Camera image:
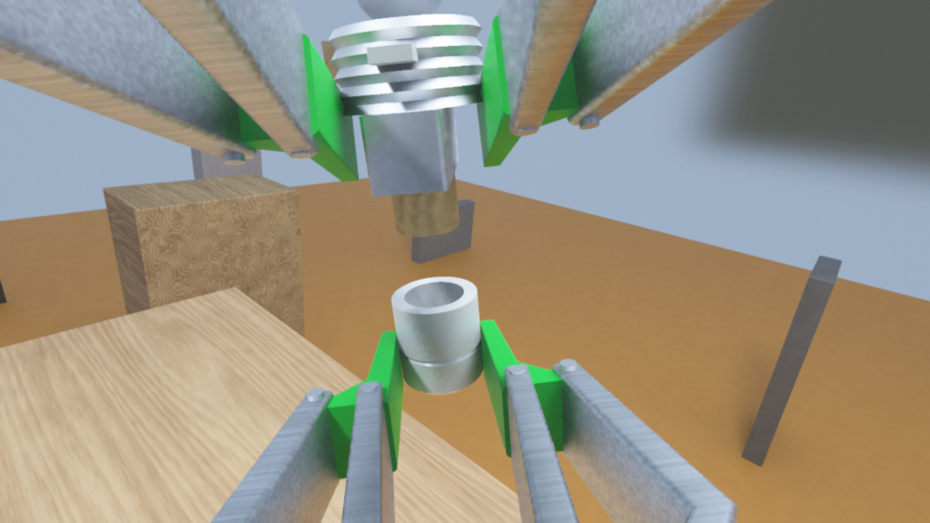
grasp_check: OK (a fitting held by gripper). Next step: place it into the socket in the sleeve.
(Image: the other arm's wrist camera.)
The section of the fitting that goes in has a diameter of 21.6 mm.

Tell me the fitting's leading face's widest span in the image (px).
61 px

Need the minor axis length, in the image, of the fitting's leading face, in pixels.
17 px

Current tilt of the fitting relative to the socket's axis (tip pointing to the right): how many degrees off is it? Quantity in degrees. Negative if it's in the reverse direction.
0.0

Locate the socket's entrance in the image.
(434, 293)

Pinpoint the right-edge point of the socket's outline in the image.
(464, 290)

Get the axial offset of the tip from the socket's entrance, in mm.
27 mm

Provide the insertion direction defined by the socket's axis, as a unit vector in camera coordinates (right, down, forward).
[0.09, 0.94, 0.34]

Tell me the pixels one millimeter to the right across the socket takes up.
2.7

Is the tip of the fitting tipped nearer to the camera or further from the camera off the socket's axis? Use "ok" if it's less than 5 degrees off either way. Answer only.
ok

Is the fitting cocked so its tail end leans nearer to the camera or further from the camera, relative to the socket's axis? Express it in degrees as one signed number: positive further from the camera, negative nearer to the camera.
0.0

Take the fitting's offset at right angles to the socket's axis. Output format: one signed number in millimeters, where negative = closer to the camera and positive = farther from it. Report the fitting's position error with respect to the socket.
-5

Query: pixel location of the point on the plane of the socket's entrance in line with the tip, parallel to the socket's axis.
(436, 299)

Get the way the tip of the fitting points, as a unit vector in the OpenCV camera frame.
[0.09, 0.94, 0.34]

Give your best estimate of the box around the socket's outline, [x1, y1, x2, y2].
[404, 281, 464, 307]

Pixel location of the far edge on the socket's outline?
(432, 282)

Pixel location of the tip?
(428, 227)
